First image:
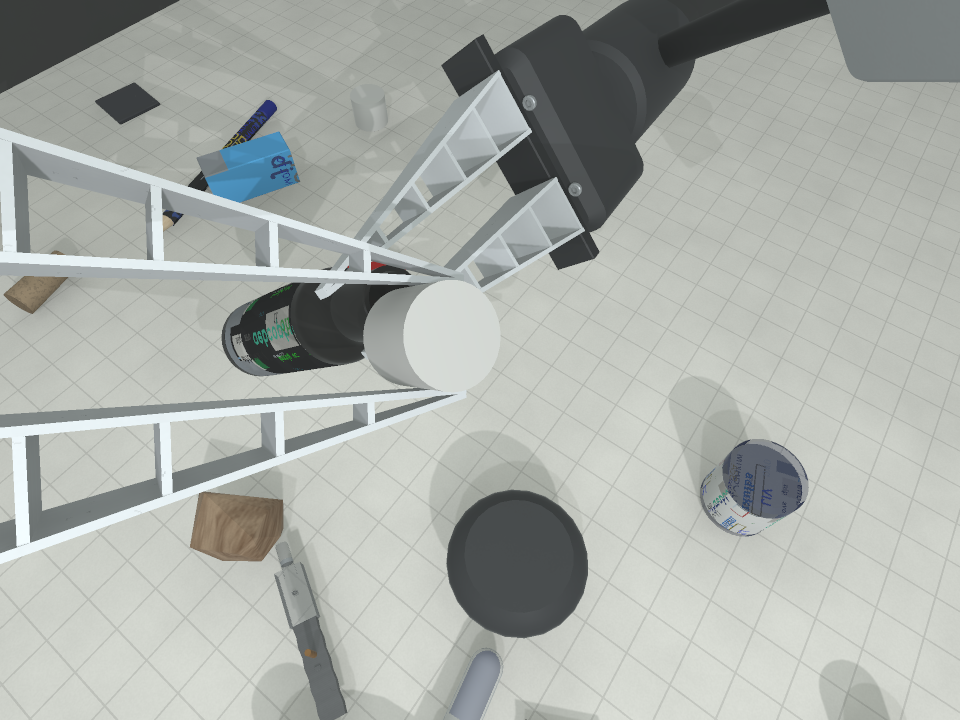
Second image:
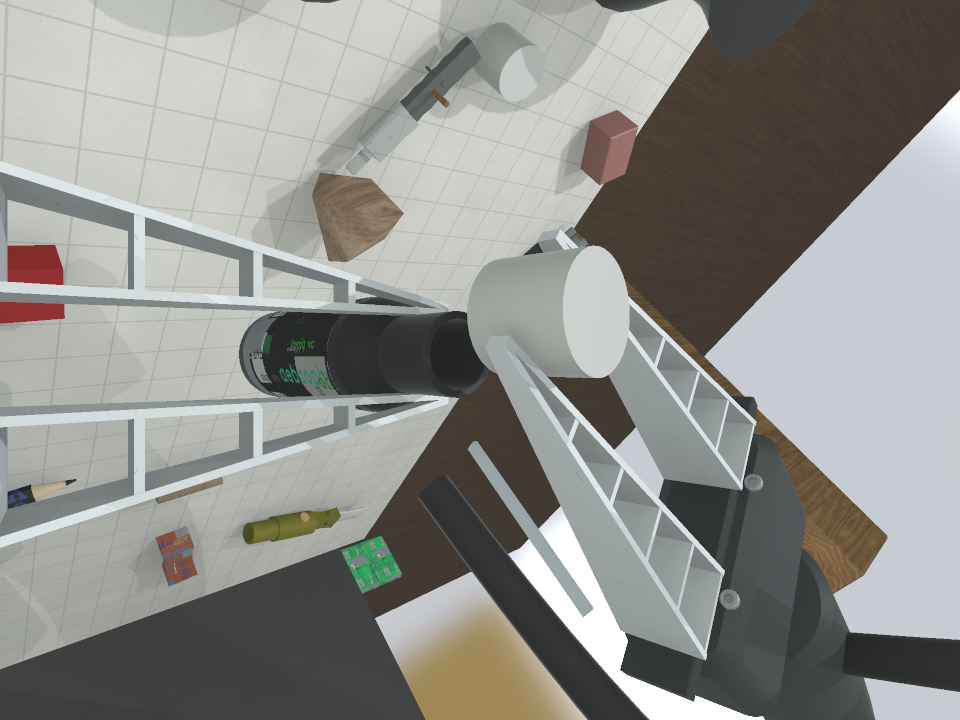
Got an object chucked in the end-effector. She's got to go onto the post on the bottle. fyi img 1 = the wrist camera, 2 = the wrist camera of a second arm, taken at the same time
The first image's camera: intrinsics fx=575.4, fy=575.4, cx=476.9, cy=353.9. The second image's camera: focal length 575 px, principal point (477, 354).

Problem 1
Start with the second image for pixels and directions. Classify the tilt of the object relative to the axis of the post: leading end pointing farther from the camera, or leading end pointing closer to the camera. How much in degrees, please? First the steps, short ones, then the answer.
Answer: If it were straight, the object would be seen about 42° from end-on
It's seen about 51° from end-on
Its tail end leans 51 - 42 = 9° farther from the camera, so its leading end points closer to the camera
Answer: closer, 9 degrees

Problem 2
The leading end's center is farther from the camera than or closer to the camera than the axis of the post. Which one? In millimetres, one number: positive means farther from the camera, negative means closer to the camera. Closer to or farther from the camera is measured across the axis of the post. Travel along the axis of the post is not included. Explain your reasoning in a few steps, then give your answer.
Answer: The second image: leading end at (505, 317), post at (459, 354)
The first image: leading end at (409, 337), post at (394, 299)
Let g be the gap along the axis, d the offset away from the second image's camera, and s the offset downward in the second image
s ≈ -7.1 mm
In the second image it looks 9.2 mm out along the axis: 0.61 g + 0.79 d + 0.04 s = 9.2
In the first image it looks 0.7 mm out along the axis: 0.55 g - 0.76 d - 0.35 s = 0.7
Solving: g = 6.5 mm, d = 7.0 mm
Answer: 7.0

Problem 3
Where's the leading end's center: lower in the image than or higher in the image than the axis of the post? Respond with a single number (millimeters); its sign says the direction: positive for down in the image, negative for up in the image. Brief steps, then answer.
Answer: Leading end at (505, 317), post at (459, 354)
Gap along the axis ≈ 6.5 mm
Pushed straight on, it lands at (484, 318)
Its miss has a component of 34.5 px up in the image
Scale that way ≈ 4.88 px/mm
Offset = 34.5 / 4.88 = 7.1 mm
Answer: -7.1
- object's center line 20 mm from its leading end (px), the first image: (451, 336)
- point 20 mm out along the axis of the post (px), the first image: (442, 285)
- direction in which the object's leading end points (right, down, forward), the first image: [-0.54, -0.02, 0.84]
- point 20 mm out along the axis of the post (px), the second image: (529, 354)
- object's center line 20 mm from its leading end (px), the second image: (593, 312)
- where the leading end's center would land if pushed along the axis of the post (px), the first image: (394, 339)

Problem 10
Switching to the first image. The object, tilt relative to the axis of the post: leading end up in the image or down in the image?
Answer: up

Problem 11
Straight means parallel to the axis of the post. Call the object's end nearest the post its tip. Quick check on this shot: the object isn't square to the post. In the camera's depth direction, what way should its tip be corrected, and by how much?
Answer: Toward the camera, 8°

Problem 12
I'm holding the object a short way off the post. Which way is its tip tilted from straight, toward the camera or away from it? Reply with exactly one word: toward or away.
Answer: away
